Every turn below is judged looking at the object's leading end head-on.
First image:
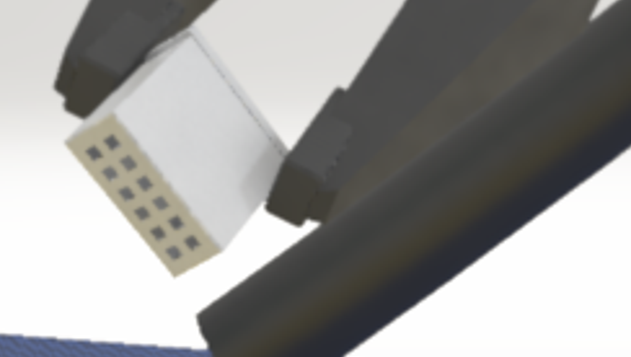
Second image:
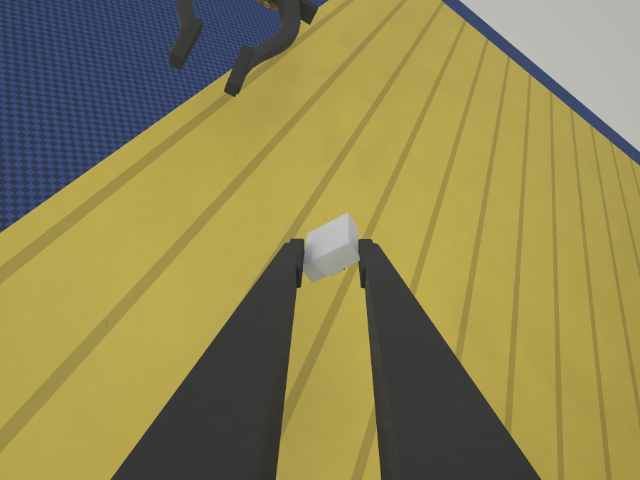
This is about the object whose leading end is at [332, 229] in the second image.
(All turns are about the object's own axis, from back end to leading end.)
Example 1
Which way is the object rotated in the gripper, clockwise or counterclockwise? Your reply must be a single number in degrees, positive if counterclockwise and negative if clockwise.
-30.9
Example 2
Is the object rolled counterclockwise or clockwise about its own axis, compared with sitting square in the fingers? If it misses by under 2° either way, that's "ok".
clockwise
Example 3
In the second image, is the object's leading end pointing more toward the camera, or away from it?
away
